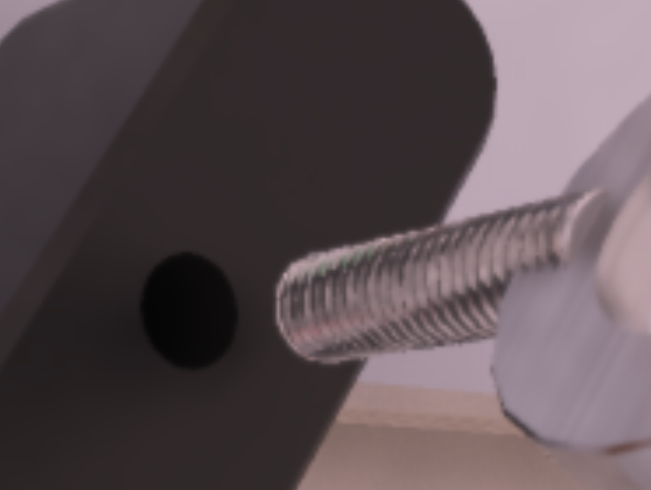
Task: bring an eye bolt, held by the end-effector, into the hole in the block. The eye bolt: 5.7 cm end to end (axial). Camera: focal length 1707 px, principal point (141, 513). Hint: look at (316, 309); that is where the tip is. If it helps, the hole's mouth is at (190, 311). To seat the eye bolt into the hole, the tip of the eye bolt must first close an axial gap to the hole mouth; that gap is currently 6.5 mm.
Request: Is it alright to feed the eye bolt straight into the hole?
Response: Not yet. Tilt the eye bolt's rear end 5° away from the camera, pivoting on its tip. Shift the eye bolt 1.5 mm up in the image and 6.6 mm towards the camera. Then guide it straight in.
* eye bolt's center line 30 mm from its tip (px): (612, 254)
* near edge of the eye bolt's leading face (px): (273, 317)
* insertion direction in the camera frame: [-0.54, 0.01, 0.84]
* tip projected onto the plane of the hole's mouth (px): (263, 318)
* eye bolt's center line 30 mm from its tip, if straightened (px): (641, 253)
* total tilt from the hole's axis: 5°
